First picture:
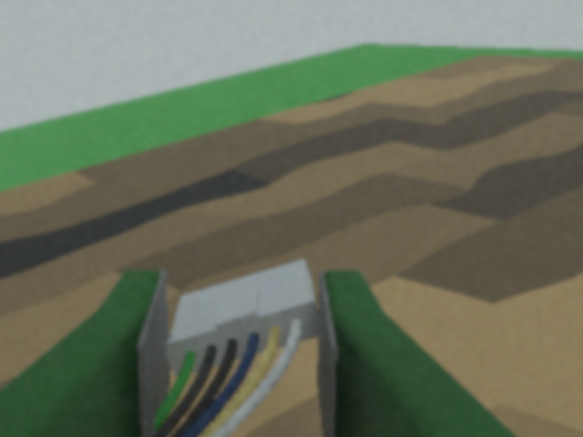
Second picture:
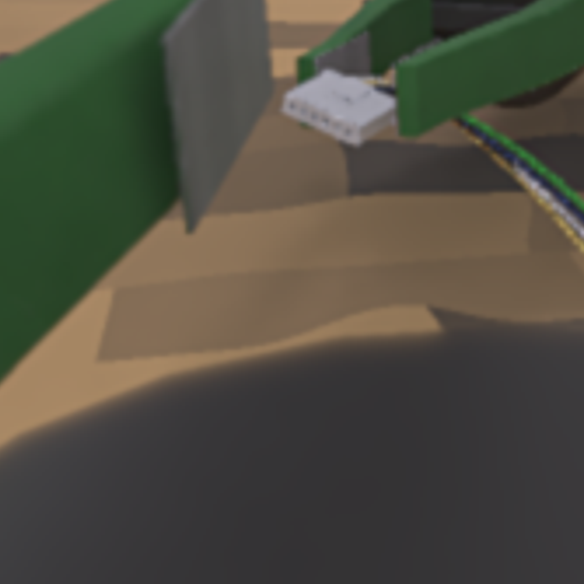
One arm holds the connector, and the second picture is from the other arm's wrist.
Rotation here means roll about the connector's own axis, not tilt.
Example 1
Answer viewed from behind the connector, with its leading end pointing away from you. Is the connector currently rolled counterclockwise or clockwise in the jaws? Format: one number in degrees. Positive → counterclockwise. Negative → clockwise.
18

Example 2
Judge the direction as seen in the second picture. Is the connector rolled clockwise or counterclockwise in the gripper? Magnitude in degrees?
18° clockwise
